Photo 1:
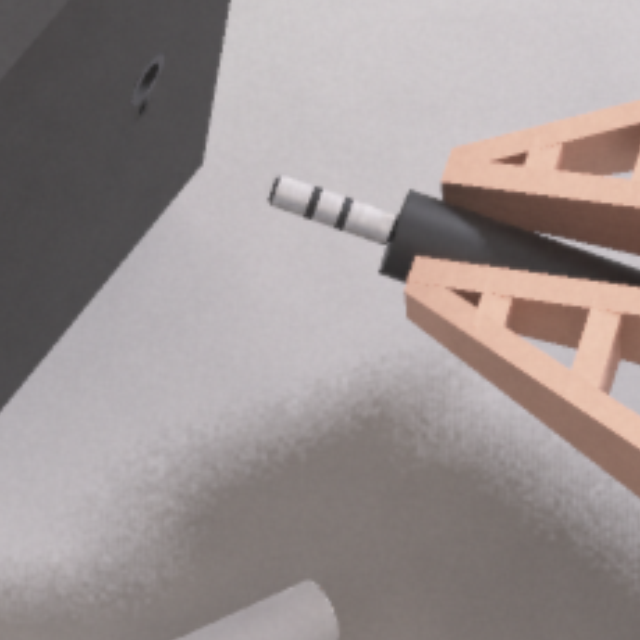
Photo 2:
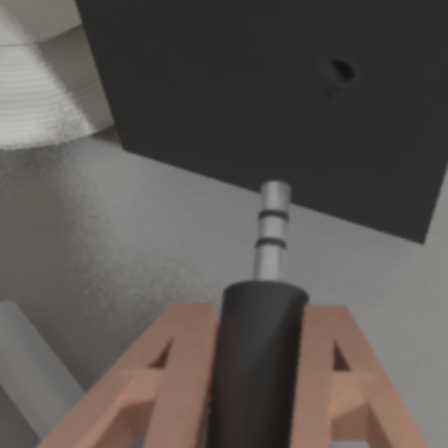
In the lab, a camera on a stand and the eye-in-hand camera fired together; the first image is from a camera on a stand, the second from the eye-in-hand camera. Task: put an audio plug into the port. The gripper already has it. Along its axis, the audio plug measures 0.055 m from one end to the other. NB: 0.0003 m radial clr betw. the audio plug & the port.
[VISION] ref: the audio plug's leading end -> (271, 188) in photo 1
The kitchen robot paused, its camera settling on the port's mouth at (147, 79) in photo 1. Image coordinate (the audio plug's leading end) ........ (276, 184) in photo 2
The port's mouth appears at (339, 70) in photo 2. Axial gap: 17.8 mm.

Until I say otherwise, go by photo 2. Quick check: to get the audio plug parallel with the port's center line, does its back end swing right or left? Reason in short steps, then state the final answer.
Tip at (276, 184)
20 mm back along its center line: (261, 349)
If it were straight, that would be at (205, 334)
The difference has a component of 57.8 px right
At about 9.52 px/mm, that's 57.8 / 9.52 = 6.1 mm
Its back end leans asin(6.1 / 20) = 18° that way, so its tip points left
Answer: Left
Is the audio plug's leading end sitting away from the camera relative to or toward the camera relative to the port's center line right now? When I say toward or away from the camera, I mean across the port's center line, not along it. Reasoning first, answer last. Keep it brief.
Photo 2: tip at (276, 184), port at (339, 70)
Photo 1: tip at (271, 188), port at (147, 79)
Let g be the gap along the axis, d the offset away from photo 2's camera, and s the offset to the right in photo 2
s ≈ -1.1 mm
In photo 2 it looks 15.5 mm out along the axis: 0.76 g + 0.65 d = 15.5
In photo 1 it looks 2.9 mm across the axis (down is positive): 0.72 d - 0.69 s = 2.9
Solving: g = 17.9 mm, d = 3.0 mm
Answer: Away
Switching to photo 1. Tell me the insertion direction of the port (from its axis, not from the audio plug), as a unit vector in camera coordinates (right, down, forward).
[-0.81, -0.56, 0.20]
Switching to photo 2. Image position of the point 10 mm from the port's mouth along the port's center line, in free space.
(313, 127)
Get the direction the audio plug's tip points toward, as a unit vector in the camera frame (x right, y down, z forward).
[0.01, -0.86, 0.52]
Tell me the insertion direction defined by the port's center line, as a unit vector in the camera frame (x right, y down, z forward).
[0.29, -0.76, 0.58]
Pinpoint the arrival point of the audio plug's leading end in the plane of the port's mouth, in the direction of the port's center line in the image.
(326, 80)
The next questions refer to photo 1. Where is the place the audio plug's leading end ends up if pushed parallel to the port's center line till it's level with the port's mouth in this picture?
(136, 105)
